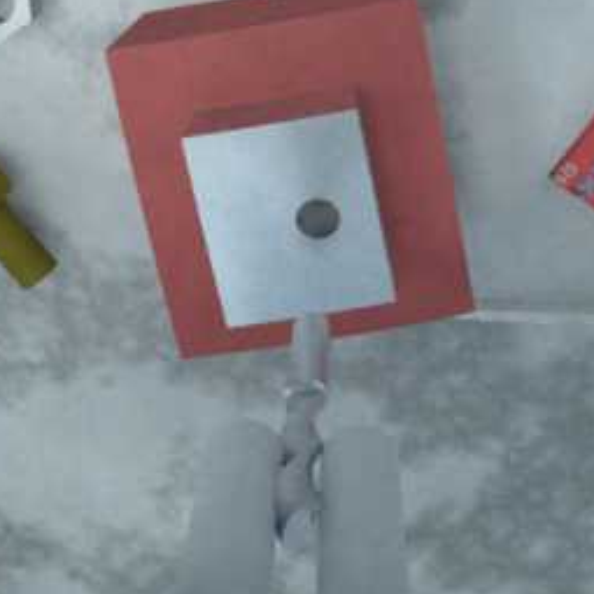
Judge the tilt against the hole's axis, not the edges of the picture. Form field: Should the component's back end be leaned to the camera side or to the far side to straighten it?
The back end should be leaned 7° to the far side.

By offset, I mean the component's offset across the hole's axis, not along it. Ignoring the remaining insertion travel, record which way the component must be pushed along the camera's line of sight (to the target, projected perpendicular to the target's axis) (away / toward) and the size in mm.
Toward, 16.5 mm

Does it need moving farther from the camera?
No.

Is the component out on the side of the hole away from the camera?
Yes
